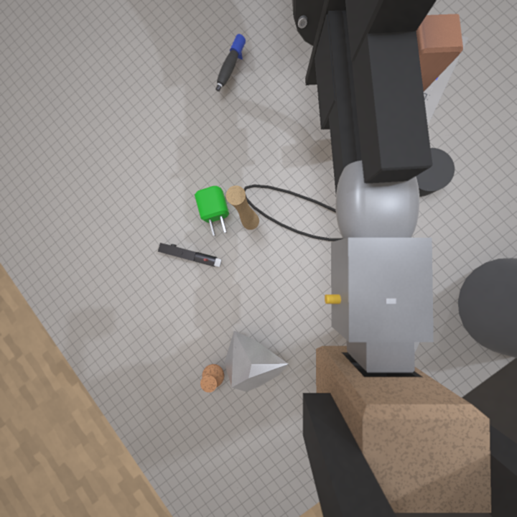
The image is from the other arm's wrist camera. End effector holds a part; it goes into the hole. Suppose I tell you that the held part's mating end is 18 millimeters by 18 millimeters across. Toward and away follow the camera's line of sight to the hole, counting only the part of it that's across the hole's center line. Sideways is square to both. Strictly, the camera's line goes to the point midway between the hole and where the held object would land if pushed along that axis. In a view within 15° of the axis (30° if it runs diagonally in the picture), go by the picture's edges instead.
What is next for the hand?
It's lined up and straight, so guide it straight in.
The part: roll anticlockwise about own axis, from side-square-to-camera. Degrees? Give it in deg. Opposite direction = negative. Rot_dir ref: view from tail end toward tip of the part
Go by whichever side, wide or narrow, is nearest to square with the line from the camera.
29
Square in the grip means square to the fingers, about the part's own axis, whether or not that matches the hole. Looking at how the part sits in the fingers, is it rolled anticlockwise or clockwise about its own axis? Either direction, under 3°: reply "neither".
neither
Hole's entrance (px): [377, 363]
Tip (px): [377, 361]
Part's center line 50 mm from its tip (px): [376, 242]
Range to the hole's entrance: 11.0 cm
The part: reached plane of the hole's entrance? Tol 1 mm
Yes
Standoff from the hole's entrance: 0.5 mm
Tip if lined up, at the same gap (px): [377, 361]
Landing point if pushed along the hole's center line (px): [377, 362]
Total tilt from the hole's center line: 0°
